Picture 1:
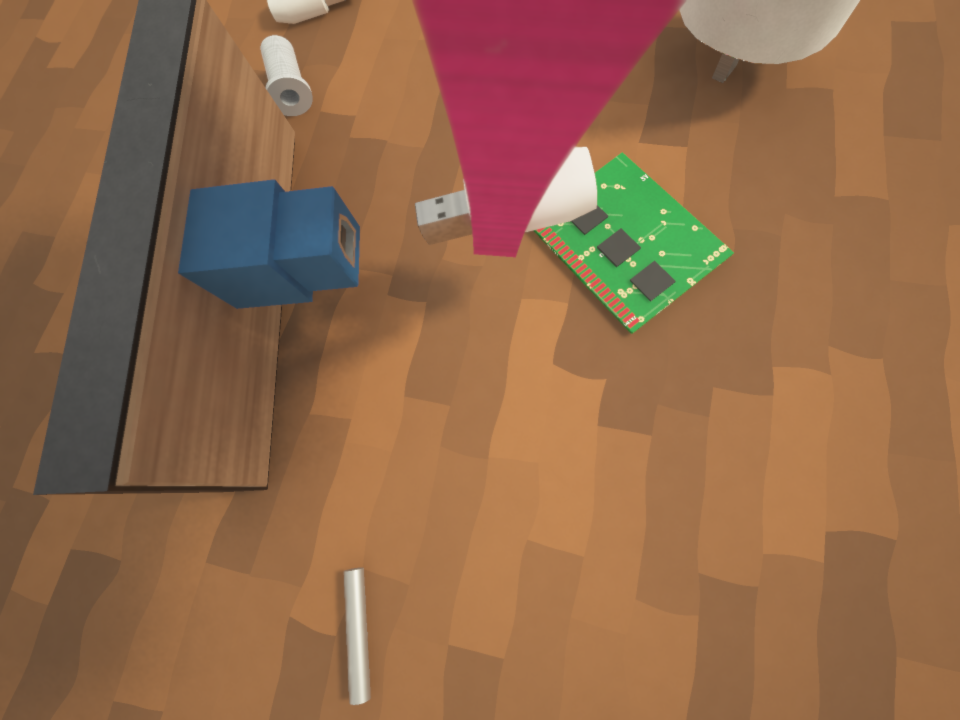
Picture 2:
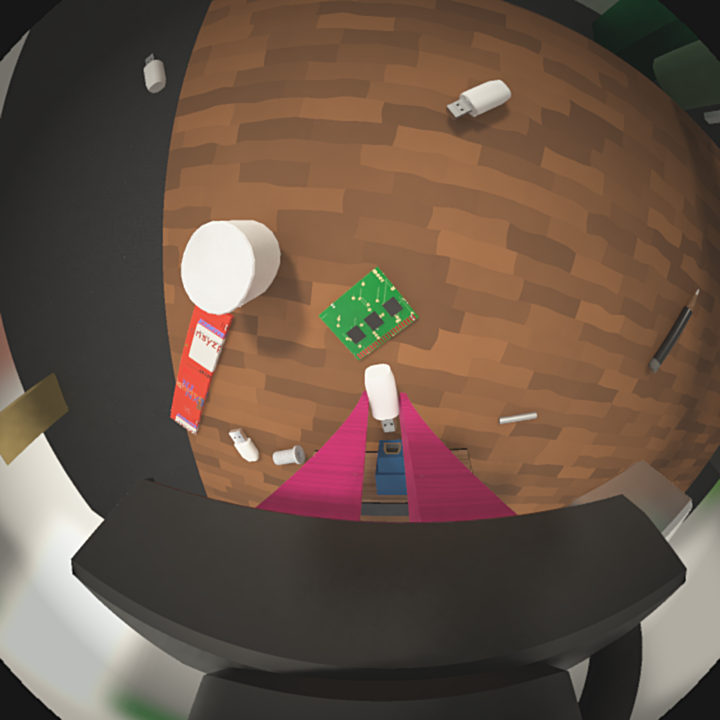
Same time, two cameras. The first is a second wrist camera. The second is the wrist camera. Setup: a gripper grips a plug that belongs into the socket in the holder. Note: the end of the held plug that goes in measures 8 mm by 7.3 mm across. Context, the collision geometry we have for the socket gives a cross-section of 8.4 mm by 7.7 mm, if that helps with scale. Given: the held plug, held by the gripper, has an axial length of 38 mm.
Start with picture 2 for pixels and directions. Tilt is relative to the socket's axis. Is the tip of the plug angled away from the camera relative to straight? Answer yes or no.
yes
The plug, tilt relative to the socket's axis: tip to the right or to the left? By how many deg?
6.1° right
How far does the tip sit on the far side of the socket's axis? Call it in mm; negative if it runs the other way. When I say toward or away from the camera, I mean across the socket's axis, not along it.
-2.4
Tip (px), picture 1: [421, 222]
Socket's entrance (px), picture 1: [347, 238]
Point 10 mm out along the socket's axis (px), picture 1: [388, 234]
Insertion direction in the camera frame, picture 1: [-0.99, 0.07, 0.10]
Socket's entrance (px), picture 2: [392, 448]
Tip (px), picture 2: [389, 427]
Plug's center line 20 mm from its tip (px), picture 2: [383, 400]
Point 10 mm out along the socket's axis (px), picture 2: [391, 435]
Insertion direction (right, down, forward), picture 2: [0.10, 0.90, 0.43]
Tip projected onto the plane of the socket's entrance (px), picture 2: [391, 451]
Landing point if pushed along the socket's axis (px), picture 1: [343, 230]
